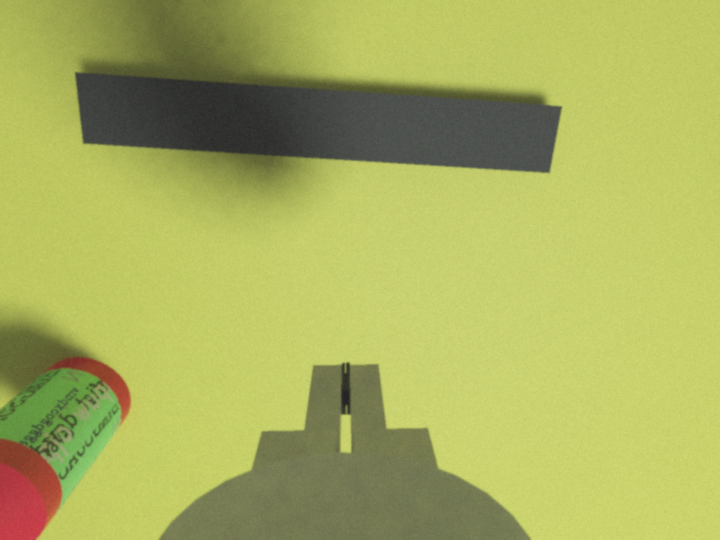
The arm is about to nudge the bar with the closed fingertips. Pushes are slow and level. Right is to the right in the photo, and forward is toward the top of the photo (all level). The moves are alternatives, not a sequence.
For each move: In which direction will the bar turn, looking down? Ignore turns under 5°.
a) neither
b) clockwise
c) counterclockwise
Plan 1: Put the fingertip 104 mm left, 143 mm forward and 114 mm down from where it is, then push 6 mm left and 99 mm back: c
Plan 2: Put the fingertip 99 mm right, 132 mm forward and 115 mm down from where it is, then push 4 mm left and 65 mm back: b
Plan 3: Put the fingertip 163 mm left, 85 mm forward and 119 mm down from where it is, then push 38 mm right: a
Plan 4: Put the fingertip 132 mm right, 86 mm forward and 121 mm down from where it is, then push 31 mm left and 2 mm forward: a
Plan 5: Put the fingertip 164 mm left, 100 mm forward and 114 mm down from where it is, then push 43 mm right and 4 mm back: a
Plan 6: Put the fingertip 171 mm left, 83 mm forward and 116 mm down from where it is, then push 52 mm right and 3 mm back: a
